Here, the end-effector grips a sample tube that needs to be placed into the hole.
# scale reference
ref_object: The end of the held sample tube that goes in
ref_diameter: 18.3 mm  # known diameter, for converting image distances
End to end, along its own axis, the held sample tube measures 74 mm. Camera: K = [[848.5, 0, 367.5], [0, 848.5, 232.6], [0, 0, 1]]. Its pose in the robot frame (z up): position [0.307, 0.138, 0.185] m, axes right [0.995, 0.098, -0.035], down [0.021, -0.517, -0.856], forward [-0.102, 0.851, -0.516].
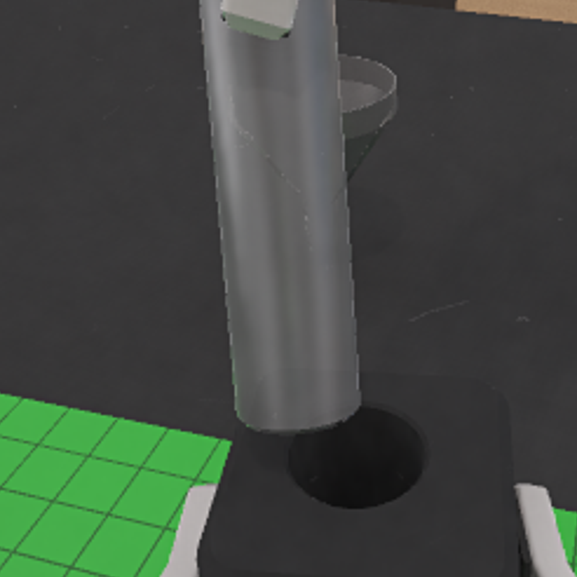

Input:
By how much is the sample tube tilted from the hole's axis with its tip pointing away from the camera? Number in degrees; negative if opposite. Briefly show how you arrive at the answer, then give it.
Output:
If it were straight, the sample tube would be seen about 47° from end-on
It's seen about 69° from end-on
Its rear end leans 69 - 47 = 22° away from the camera, so its tip points toward the camera
Answer: -22

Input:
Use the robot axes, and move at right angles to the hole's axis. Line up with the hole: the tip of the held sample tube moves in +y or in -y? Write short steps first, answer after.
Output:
Move right ≈ 8.4 mm, along [0.98, 0.17, -0.02]
Move away from the camera ≈ 0.5 mm, along [-0.17, 0.99, 0.00]
y: 8.4 × 0.17 + 0.5 × 0.99 = 1.9 mm
Answer: +y

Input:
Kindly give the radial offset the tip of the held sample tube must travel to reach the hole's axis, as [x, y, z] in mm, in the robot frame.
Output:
[8.2, 2.0, -0.2]

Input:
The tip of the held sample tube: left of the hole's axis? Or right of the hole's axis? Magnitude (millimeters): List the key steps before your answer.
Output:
Tip at (299, 412), hole at (356, 450)
Gap along the axis ≈ 9.2 mm
Pushed straight in, it lands at (302, 456)
Its miss has a component of 54.6 px left
Scale that way ≈ 6.48 px/mm
Offset = 54.6 / 6.48 = 8.4 mm
Answer: left, 8.4 mm

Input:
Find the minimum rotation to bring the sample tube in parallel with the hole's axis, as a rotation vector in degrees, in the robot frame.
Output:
[21, 5, 0]

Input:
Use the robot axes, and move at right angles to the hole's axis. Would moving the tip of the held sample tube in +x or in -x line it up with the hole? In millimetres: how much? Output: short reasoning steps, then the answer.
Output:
Move right ≈ 8.4 mm, along [0.98, 0.17, -0.02]
Move away from the camera ≈ 0.5 mm, along [-0.17, 0.99, 0.00]
x: 8.4 × 0.98 + 0.5 × -0.17 = 8.1 mm
Answer: +x, 8.1 mm

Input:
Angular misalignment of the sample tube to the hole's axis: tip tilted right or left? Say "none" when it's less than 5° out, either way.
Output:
none

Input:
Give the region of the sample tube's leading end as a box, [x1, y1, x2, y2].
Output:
[243, 392, 354, 434]

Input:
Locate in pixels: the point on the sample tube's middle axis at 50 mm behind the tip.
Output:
(272, 69)

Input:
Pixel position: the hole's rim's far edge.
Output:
(352, 403)

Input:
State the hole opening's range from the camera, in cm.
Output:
13.6 cm

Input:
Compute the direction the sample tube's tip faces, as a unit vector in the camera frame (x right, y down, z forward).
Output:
[0.06, 0.98, 0.17]

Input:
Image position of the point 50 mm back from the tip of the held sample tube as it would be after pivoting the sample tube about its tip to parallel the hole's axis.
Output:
(276, 95)

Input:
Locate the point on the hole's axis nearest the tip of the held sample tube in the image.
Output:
(355, 406)
